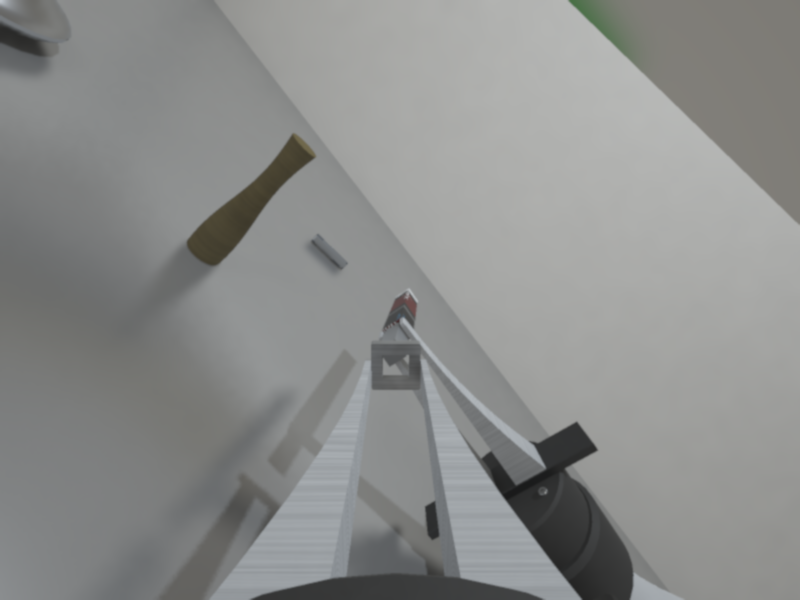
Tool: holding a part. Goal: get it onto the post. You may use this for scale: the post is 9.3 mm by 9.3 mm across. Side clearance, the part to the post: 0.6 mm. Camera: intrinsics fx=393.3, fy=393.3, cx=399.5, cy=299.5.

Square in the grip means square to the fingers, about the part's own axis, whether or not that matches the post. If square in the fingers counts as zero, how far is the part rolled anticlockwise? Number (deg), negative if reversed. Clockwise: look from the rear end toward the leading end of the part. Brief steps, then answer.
Across its leading end, its midline runs from (371, 363) to (419, 363)
Square in the fingers, that would run from (371, 363) to (419, 363)
So it's rolled about 0°
So: 0

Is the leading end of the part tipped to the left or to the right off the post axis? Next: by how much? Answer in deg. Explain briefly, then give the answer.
Leading end at (395, 363)
10 mm back along its center line: (395, 373)
If it were straight, that would be at (393, 371)
The difference has a component of 2.1 px to the right
At about 2.61 px/mm, that's 2.1 / 2.61 = 0.8 mm
Its rear end leans asin(0.8 / 10) = 5° that way, so its leading end points to the left
So: left, 5°

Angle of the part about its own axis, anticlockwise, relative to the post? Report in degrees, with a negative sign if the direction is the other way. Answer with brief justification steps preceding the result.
Across its leading end, its midline runs from (371, 363) to (419, 363)
Matched to the post, that would run from (376, 375) to (415, 350)
So it's rolled about 35° clockwise
So: -35

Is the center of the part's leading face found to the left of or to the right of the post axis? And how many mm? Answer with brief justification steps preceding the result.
Leading end at (395, 363), post at (392, 353)
Gap along the axis ≈ 13.5 mm
Pushed straight on, it lands at (398, 352)
Its miss has a component of 5.6 px to the right
Scale that way ≈ 2.26 px/mm
Offset = 5.6 / 2.26 = 2.5 mm
So: right, 2.5 mm

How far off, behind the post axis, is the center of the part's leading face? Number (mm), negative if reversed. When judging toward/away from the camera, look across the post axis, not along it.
-0.8
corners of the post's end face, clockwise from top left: (377, 350), (395, 339), (406, 356), (389, 367)
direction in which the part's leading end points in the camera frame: [-0.01, -0.22, 0.97]
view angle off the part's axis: 22°
